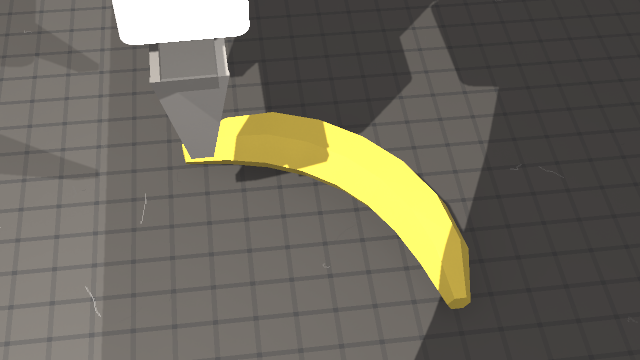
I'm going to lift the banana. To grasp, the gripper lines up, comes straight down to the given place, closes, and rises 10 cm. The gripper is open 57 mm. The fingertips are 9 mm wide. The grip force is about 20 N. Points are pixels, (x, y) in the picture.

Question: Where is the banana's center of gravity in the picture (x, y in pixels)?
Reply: [344, 176]
